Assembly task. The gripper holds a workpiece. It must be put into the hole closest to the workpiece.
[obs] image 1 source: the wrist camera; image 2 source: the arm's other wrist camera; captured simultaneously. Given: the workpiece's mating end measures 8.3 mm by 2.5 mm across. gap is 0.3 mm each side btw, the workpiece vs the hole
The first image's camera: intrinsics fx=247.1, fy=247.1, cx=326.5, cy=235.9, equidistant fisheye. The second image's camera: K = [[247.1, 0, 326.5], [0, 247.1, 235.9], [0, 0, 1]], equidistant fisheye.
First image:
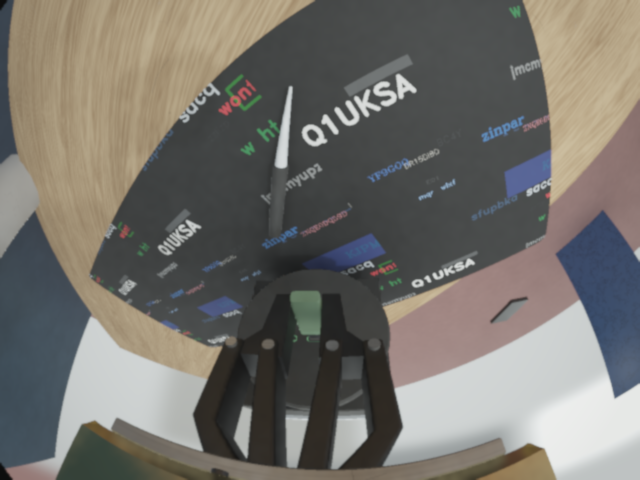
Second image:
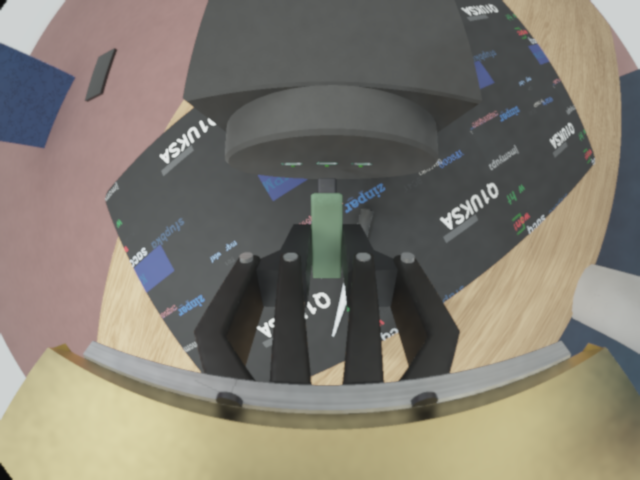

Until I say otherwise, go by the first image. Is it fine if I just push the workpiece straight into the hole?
Yes. It's lined up and straight, so push it straight in.

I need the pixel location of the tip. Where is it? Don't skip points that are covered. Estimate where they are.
(314, 334)

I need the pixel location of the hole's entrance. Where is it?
(315, 338)

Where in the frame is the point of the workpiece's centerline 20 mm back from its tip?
(310, 320)

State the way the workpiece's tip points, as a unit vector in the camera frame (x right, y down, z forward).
[0.04, 0.70, 0.71]

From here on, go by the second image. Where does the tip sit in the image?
(326, 178)

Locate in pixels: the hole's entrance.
(326, 163)

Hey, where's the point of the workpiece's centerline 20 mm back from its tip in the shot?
(326, 223)

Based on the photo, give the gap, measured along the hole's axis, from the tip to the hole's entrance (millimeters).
6.9 mm

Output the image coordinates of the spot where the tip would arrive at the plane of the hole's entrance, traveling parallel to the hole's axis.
(326, 163)

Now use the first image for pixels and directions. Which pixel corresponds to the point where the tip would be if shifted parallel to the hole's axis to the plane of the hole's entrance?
(315, 338)

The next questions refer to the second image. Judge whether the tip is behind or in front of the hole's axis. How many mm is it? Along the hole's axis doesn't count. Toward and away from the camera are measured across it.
0.0 mm
